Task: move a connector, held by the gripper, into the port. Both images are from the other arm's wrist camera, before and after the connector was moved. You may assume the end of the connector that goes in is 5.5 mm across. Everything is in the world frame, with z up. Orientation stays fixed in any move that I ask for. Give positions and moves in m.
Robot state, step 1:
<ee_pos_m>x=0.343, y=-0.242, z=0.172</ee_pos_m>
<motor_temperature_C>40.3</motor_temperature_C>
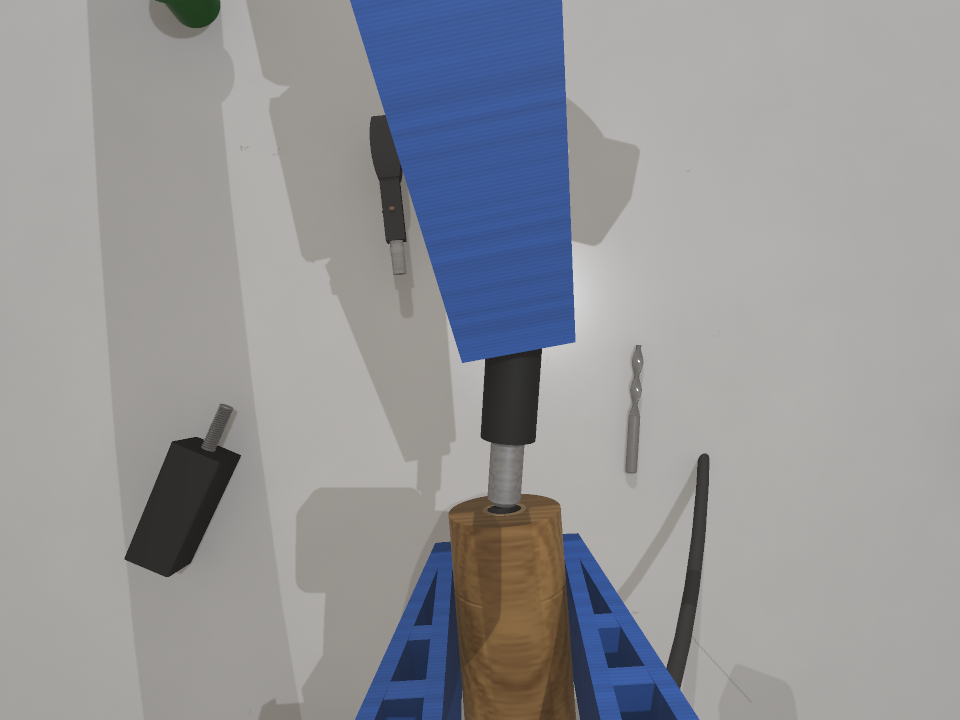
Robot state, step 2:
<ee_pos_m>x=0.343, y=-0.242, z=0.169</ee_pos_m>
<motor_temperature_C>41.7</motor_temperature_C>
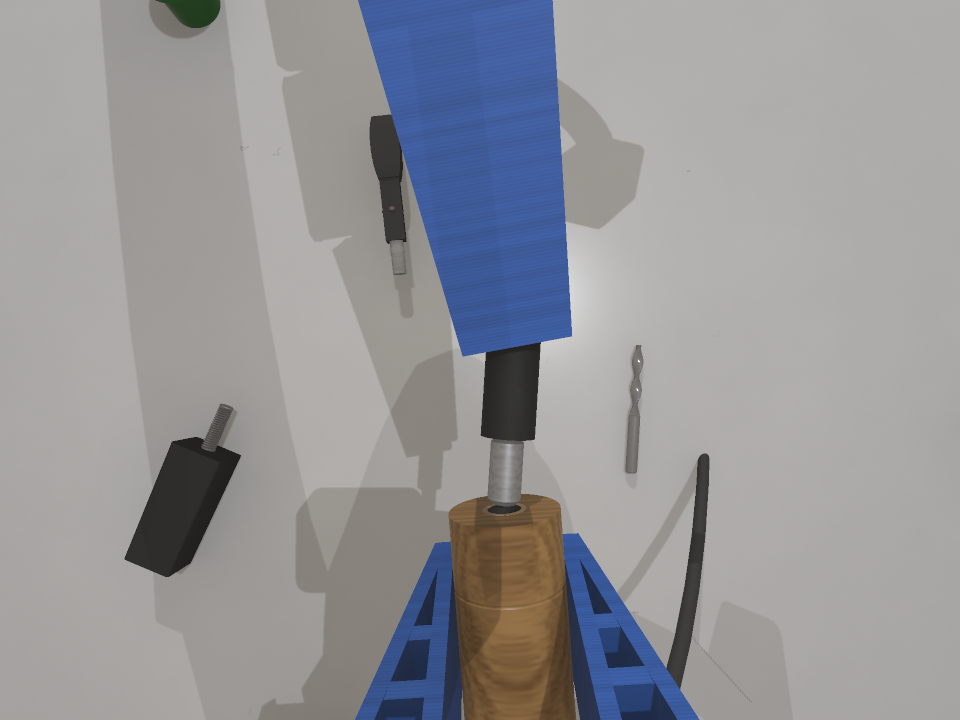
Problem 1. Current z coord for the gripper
0.169 m

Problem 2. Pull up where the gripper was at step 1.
x=0.343, y=-0.242, z=0.172

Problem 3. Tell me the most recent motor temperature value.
41.7 C

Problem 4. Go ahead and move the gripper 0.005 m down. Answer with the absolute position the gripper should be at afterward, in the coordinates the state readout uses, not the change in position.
x=0.343, y=-0.242, z=0.164
